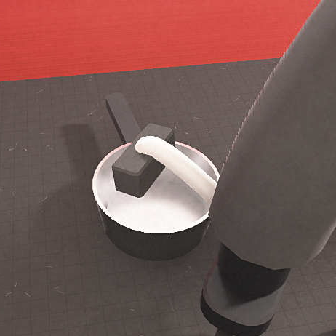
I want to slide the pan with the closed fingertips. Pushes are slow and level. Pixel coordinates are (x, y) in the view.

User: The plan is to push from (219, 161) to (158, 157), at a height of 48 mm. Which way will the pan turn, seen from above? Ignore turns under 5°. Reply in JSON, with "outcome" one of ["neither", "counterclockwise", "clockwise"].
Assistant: {"outcome": "counterclockwise"}
